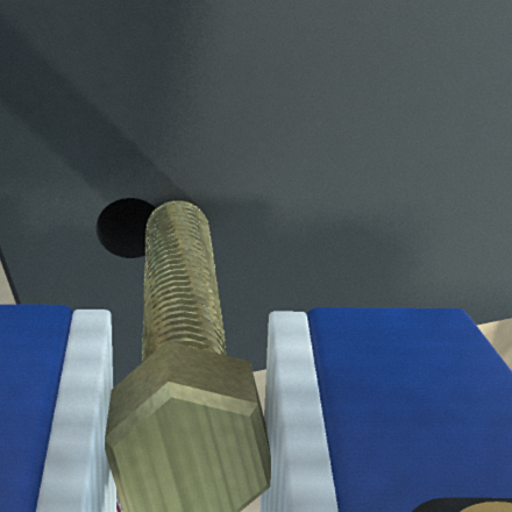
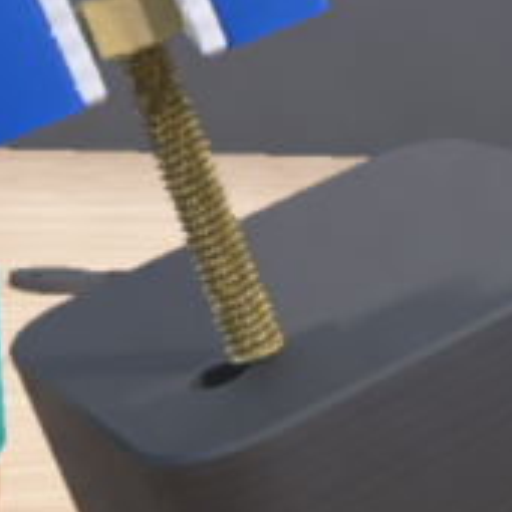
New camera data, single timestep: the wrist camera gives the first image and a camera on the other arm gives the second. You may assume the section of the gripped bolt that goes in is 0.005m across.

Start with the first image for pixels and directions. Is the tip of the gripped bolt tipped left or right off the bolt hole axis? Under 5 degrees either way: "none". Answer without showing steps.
none
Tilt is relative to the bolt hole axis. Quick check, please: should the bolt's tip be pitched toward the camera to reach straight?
Yes
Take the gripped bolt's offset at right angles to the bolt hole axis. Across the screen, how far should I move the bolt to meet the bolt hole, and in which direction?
3.6 mm to the left
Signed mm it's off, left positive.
-3.6 mm
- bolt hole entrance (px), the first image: x=130, y=228
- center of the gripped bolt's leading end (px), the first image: x=177, y=229
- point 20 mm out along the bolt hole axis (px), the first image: x=122, y=386
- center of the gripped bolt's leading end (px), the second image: x=257, y=353
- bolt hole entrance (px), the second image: x=220, y=374
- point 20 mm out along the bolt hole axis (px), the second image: x=135, y=158
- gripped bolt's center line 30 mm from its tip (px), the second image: x=129, y=18
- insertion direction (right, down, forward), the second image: [0.31, 0.90, 0.30]
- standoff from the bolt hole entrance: 0.5 mm
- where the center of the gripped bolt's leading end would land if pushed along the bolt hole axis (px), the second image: x=259, y=358
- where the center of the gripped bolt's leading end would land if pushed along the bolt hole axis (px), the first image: x=177, y=226
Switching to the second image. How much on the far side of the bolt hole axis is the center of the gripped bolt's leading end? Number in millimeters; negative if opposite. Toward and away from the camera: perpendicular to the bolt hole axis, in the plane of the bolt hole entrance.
+0.2
